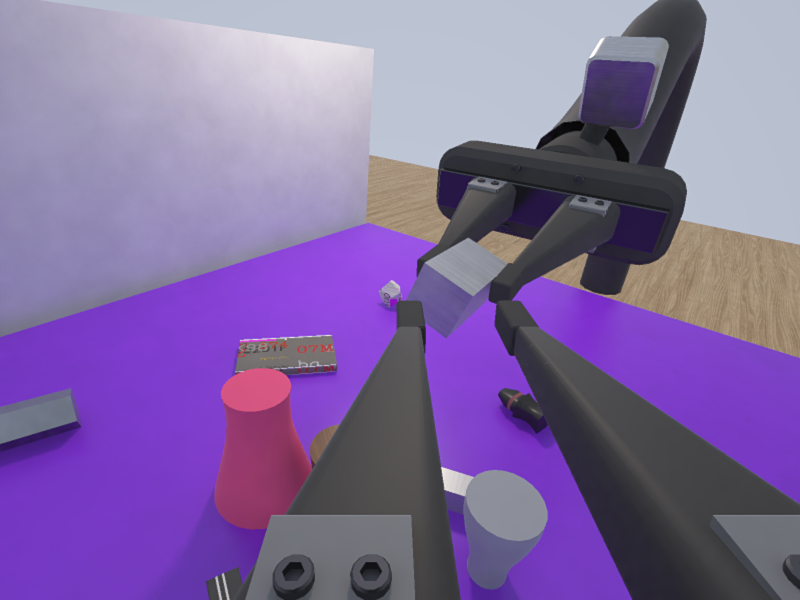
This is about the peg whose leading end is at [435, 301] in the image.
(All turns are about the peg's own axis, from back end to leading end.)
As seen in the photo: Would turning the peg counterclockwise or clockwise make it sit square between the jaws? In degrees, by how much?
Counterclockwise, 19°
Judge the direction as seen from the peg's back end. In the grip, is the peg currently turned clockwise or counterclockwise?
Counterclockwise
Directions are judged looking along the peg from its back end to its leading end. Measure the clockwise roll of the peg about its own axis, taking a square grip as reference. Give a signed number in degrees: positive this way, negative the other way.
-19
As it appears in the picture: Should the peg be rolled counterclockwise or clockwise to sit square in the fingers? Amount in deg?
Counterclockwise, 19°
